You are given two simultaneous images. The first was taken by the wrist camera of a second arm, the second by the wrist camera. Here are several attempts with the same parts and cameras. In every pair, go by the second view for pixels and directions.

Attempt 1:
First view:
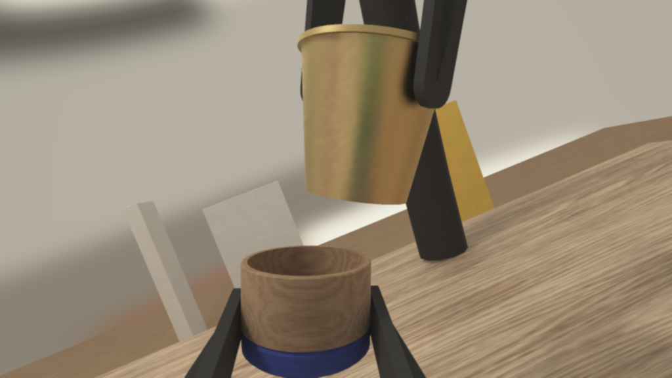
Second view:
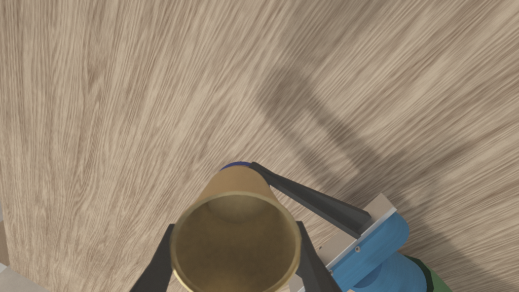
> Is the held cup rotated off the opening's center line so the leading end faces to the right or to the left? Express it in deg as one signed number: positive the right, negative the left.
-6
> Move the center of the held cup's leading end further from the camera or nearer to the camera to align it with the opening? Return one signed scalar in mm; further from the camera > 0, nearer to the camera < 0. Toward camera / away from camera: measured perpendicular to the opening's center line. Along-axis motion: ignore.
21

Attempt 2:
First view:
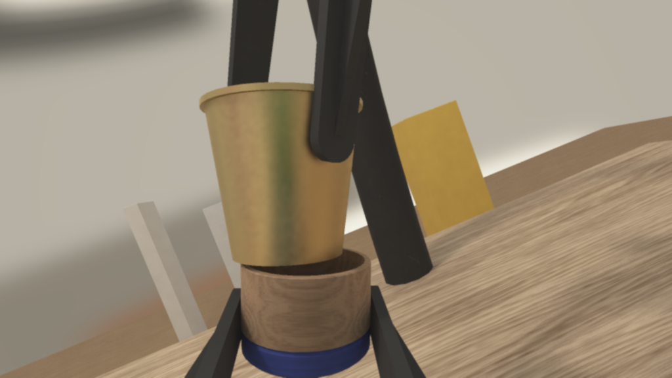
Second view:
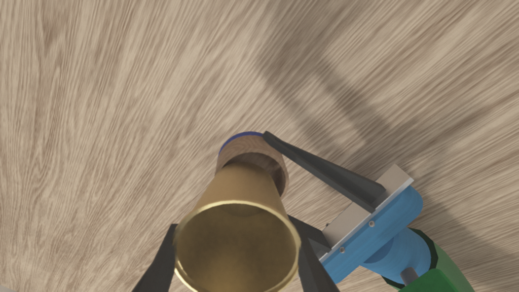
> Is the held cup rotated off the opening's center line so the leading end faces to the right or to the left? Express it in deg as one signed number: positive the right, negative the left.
4
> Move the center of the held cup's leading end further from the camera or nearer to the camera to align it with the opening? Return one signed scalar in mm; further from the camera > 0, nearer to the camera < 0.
-4
